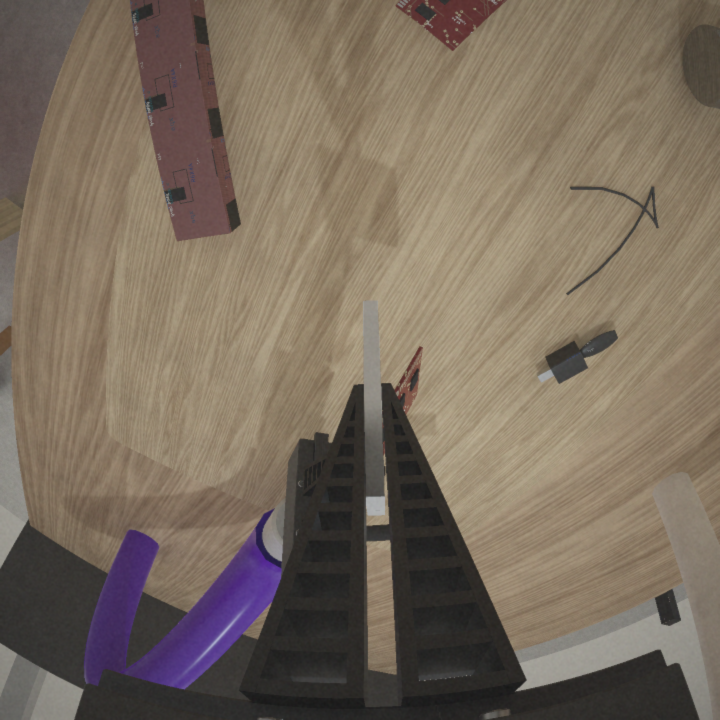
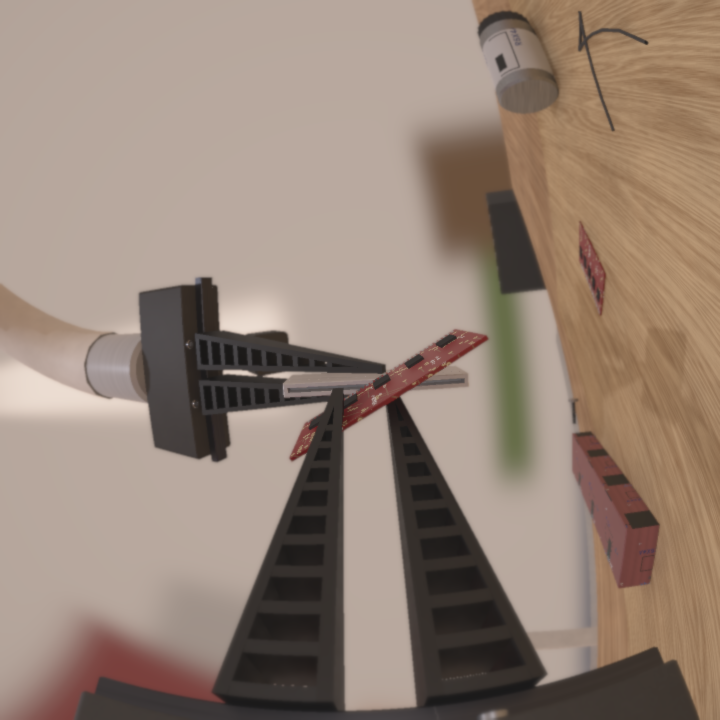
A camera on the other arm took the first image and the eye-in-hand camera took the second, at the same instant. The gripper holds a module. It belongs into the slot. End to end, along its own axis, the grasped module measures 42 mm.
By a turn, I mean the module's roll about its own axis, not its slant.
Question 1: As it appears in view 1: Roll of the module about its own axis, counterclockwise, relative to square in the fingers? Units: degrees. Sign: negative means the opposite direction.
-29.2
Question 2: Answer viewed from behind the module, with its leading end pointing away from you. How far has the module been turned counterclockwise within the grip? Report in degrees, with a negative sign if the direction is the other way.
29.2
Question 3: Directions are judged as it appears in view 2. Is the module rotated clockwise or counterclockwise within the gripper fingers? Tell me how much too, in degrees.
29.2 degrees counterclockwise
